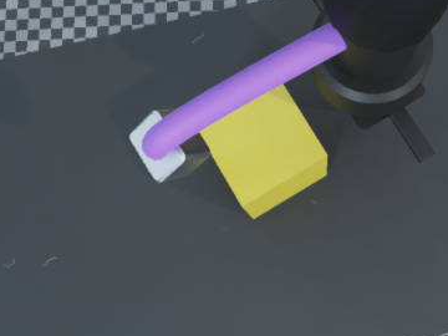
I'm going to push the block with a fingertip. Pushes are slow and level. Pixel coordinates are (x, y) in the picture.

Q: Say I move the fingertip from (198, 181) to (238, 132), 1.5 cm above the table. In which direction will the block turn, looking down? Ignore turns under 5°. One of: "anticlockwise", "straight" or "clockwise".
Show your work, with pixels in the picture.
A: In the picture, it goes mostly up.
The center of mass is at (265, 151). Projected to the push's height, it's at (267, 157).
The push's line passes left of the center of mass.
Pushing up, left of the center of mass, turns it clockwise.
Answer: clockwise
